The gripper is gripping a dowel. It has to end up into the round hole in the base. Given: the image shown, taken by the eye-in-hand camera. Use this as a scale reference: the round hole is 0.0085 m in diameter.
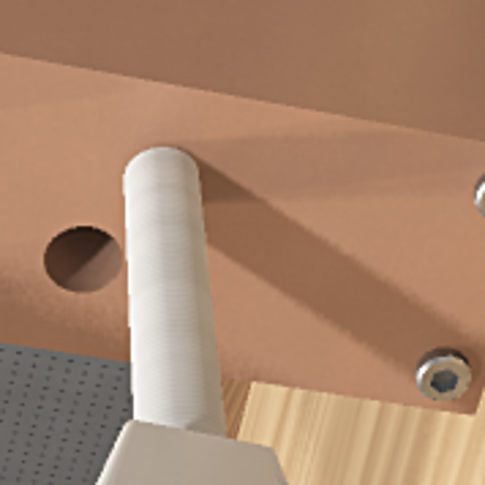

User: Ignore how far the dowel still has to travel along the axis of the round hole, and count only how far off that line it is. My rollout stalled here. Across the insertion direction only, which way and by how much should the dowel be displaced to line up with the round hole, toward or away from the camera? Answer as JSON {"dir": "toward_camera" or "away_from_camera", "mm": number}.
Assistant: {"dir": "away_from_camera", "mm": 11}

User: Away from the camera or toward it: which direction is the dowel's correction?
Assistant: Away from the camera.

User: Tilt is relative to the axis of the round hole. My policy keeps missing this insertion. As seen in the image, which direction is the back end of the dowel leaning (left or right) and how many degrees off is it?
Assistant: Right, 3 degrees

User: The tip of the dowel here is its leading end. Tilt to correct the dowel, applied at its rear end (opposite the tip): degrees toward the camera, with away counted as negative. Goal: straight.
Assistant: 5°

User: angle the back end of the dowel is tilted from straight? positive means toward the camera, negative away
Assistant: -5°

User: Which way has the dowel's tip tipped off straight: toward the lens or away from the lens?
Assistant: Toward the lens, by 5°.

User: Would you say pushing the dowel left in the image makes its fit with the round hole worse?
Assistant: No

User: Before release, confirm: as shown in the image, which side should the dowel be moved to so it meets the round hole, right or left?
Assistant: Left
